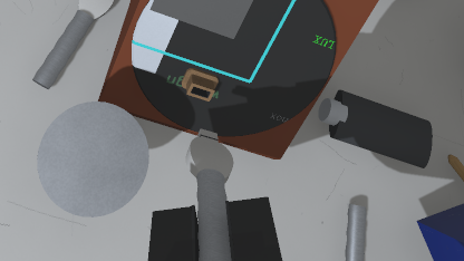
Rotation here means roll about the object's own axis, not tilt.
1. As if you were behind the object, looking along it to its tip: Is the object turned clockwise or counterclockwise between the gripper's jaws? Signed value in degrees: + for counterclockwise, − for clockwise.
-28
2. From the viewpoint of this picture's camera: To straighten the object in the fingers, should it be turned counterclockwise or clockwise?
counterclockwise
